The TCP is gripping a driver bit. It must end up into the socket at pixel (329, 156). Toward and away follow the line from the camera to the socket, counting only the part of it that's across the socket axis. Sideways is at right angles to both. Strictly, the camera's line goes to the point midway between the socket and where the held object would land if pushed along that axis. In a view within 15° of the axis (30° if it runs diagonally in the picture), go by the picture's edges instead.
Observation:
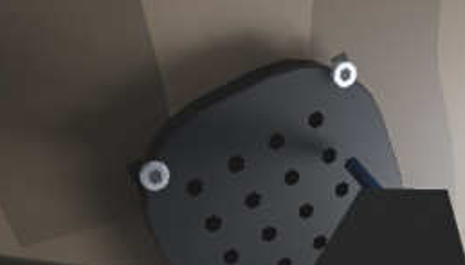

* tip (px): (351, 163)
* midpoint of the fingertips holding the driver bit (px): (404, 216)
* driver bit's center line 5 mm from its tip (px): (362, 176)
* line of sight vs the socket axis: 34°
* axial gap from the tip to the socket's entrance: 3 mm
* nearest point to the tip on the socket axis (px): (336, 160)
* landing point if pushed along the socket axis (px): (343, 158)
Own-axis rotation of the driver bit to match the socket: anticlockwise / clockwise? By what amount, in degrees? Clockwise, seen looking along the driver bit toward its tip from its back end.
Hard to tell from this view: probably between 4° anticlockwise and 35° anticlockwise. A closer look or another angle would help.
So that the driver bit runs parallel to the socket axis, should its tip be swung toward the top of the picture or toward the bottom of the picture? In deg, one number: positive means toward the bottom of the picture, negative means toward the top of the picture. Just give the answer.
+10
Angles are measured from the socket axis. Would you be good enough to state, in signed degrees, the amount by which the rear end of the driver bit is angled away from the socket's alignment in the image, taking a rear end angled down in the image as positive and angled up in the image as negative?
+10°
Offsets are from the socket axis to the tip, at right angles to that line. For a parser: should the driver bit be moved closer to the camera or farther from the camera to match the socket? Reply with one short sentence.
It should be moved closer to the camera.
